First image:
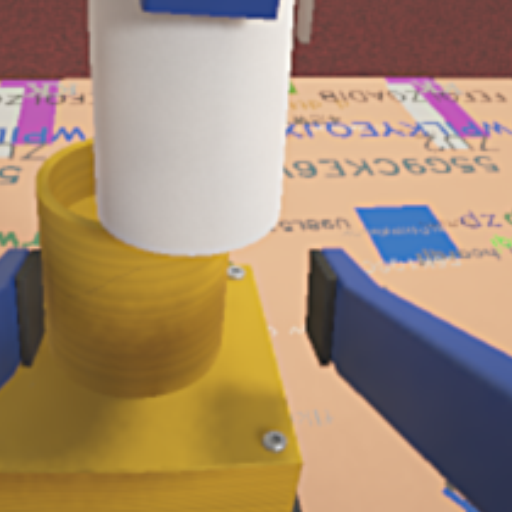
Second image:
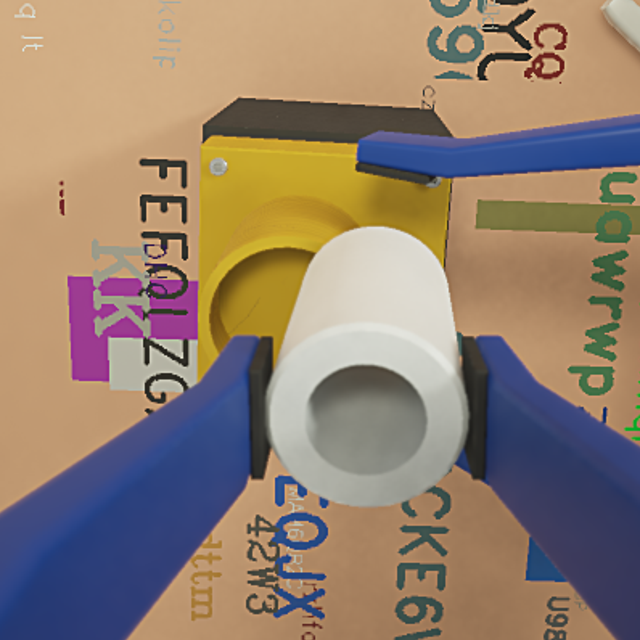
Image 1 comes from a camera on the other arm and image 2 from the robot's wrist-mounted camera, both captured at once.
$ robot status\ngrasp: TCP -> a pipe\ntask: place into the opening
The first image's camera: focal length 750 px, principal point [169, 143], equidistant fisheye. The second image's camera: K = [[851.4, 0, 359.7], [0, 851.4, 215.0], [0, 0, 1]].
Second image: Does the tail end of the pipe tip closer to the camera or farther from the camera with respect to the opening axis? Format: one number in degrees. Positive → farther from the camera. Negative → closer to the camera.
1

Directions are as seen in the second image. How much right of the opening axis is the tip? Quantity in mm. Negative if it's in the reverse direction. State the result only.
20.4

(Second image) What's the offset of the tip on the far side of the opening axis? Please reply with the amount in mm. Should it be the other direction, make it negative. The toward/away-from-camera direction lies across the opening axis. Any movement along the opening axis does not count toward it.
-10.1

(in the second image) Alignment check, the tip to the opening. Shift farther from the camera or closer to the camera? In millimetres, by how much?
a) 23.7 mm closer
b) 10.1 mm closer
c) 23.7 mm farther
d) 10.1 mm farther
d

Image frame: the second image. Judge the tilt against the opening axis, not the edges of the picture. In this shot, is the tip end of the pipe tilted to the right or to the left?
It's tilted to the right.
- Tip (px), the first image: [188, 205]
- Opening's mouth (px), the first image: [135, 177]
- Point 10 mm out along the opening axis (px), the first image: [135, 135]
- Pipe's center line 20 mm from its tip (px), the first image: [189, 106]
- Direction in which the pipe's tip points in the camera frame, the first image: [0.00, 0.91, 0.41]
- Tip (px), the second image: [375, 297]
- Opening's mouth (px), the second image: [286, 321]
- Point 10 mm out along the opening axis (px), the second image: [283, 337]
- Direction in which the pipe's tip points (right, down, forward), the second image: [0.04, -0.26, 0.97]
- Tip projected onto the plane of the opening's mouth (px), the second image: [374, 289]
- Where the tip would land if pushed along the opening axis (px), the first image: [187, 230]

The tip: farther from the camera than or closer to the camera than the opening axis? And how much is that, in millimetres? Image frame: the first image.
20.0 mm closer

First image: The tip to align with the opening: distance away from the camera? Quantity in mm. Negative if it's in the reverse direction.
20.0
